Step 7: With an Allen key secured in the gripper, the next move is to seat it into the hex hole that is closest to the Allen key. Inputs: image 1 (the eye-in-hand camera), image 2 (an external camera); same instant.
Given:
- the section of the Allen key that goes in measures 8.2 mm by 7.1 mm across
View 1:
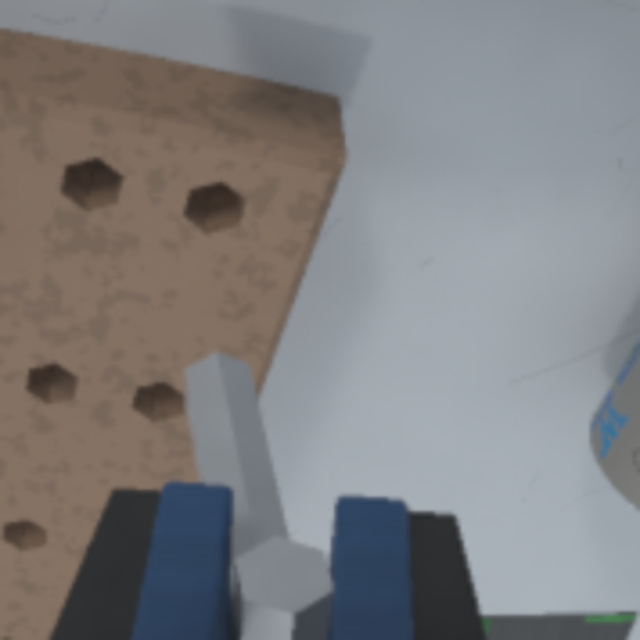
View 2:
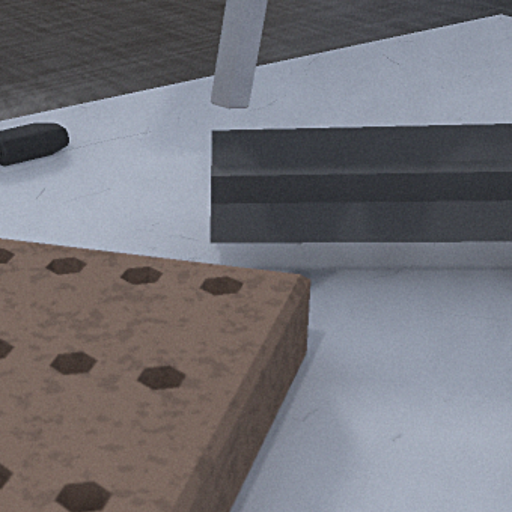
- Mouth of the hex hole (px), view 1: (214, 208)
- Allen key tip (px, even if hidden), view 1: (216, 377)
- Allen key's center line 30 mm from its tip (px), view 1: (257, 585)
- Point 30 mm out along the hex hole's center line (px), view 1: (210, 355)
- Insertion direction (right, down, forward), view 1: [-0.02, -0.76, 0.66]
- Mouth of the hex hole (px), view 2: (221, 285)
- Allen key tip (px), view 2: (229, 103)
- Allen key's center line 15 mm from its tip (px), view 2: (243, 22)
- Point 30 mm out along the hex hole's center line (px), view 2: (224, 142)
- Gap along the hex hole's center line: 37 mm
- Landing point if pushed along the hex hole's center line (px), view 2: (225, 279)
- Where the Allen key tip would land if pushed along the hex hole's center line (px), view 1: (220, 191)
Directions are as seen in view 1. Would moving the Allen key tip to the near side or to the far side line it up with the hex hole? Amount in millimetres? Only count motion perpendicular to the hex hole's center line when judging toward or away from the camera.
Far side, 3 mm
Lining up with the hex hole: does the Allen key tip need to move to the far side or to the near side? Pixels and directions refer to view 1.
Far side
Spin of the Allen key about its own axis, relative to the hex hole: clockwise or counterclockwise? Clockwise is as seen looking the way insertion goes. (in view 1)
Counterclockwise
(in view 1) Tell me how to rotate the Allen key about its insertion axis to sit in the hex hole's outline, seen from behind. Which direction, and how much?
Clockwise, 12.7 degrees
